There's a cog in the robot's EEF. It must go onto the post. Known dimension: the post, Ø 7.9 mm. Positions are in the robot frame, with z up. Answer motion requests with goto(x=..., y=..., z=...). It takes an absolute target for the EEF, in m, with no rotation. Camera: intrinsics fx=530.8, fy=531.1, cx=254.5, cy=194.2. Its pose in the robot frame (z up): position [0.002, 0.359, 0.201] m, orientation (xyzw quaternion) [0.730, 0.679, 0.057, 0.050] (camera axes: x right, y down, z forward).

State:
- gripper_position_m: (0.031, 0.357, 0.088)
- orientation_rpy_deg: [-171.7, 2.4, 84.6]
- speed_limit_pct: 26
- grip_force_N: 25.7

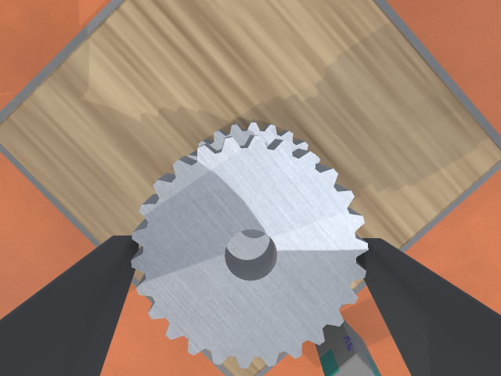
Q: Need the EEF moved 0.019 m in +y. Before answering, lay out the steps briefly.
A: Now at (0.031, 0.357, 0.088)
Move by (0.000, 0.019, 0.000)
x: 0.031 + 0.000 = 0.031
y: 0.357 + 0.019 = 0.376
z: 0.088 + 0.000 = 0.088
Answer: goto(x=0.031, y=0.376, z=0.088)
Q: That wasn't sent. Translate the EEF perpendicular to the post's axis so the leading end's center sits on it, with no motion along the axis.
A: goto(x=0.029, y=0.359, z=0.088)
